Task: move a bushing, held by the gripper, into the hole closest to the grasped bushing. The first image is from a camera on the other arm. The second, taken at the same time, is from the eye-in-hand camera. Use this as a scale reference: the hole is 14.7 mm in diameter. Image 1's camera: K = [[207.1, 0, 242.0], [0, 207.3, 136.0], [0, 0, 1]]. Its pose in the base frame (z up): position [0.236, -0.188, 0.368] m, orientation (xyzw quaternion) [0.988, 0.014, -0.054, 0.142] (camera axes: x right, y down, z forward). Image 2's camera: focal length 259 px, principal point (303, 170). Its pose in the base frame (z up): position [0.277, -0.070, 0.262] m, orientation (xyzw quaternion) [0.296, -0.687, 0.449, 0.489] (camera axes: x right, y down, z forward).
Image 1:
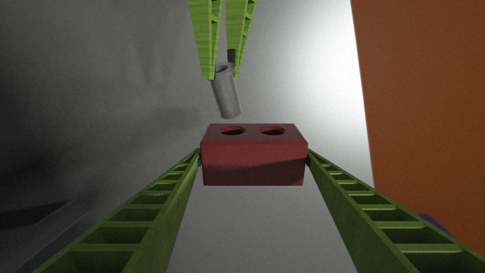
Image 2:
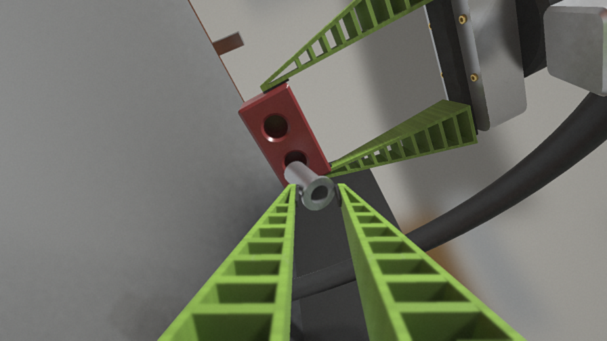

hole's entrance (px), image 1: (232, 130)
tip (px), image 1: (230, 112)
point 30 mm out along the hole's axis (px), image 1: (231, 83)
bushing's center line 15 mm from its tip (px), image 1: (225, 91)
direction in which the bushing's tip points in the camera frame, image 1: [0.19, 0.76, 0.62]
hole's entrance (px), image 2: (295, 163)
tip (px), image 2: (295, 172)
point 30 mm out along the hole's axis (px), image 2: (301, 183)
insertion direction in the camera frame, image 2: [-0.13, -0.39, 0.91]
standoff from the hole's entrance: 11 mm
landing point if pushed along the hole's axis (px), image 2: (293, 165)
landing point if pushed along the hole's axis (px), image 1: (231, 129)
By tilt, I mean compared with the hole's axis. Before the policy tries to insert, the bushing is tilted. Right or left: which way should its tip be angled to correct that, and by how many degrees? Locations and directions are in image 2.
Right, 19 degrees
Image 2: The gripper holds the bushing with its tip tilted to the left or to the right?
The tip is tilted to the left.
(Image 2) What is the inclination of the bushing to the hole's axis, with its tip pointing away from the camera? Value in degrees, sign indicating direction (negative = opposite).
-7
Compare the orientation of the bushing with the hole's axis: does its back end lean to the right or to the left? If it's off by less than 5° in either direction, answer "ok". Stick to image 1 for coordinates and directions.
left
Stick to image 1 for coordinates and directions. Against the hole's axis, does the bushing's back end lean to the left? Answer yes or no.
yes
